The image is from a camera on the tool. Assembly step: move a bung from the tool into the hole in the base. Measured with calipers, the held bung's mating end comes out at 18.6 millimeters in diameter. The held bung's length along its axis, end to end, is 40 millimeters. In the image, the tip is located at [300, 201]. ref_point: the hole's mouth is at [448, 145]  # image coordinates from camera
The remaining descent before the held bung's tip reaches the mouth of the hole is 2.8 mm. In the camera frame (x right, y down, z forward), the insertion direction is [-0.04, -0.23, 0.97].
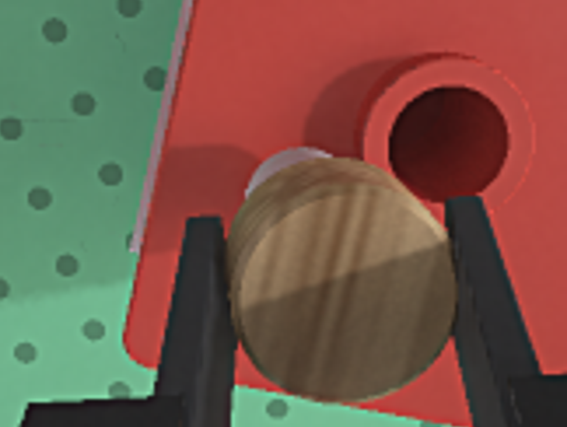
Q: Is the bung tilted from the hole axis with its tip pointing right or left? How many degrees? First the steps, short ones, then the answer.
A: Tip at [300, 201]
30 mm back along its center line: [333, 268]
If it were straight, that would be at [325, 274]
The difference has a component of 7.3 px right
At about 8.23 px/mm, that's 7.3 / 8.23 = 0.9 mm
Its tail end leans asin(0.9 / 30) = 2° that way, so its tip points left
Answer: left, 2°
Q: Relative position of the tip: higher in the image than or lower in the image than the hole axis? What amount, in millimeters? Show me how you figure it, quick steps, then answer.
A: Tip at [300, 201], hole at [448, 145]
Gap along the axis ≈ 2.8 mm
Pushed straight in, it lands at [299, 196]
Its miss has a component of 49.1 px down in the image
Scale that way ≈ 6.21 px/mm
Offset = 49.1 / 6.21 = 7.9 mm
Answer: lower, 7.9 mm
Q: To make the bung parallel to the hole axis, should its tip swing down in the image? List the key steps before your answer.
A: Tip at [300, 201]
30 mm back along its center line: [333, 268]
If it were straight, that would be at [325, 274]
The difference has a component of 6.2 px up in the image
At about 7.77 px/mm, that's 6.2 / 7.77 = 0.8 mm
Its tail end leans asin(0.8 / 30) = 2° that way, so its tip points down in the image
Answer: no
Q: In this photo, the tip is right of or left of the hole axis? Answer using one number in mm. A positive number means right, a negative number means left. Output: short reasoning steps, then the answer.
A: Tip at [300, 201], hole at [448, 145]
Gap along the axis ≈ 2.8 mm
Pushed straight in, it lands at [299, 196]
Its miss has a component of 147.7 px left
Scale that way ≈ 6.4 px/mm
Offset = 147.7 / 6.4 = 23.1 mm
Answer: -23.1
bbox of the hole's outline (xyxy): [388, 85, 508, 203]
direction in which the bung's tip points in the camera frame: [-0.07, -0.21, 0.98]
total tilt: 2°
